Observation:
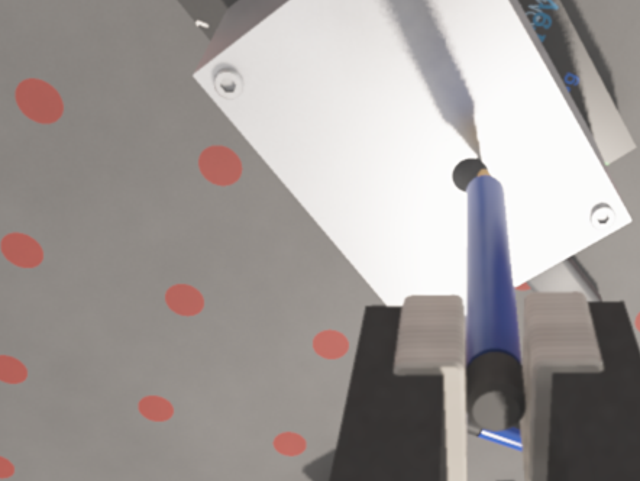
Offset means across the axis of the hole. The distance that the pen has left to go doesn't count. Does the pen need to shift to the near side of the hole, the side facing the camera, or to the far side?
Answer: far

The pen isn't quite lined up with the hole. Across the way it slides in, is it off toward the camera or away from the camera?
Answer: toward

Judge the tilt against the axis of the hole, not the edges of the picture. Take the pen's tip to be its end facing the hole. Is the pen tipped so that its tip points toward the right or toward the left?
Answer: Its tip points toward the right.

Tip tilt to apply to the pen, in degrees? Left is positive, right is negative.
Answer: +3°

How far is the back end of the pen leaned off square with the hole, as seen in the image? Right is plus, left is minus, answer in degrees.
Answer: -3°

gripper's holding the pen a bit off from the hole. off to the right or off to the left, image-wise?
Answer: to the right

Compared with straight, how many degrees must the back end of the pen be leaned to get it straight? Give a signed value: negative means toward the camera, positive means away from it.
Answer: +6°

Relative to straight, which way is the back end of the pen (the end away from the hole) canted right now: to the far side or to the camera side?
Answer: Camera side
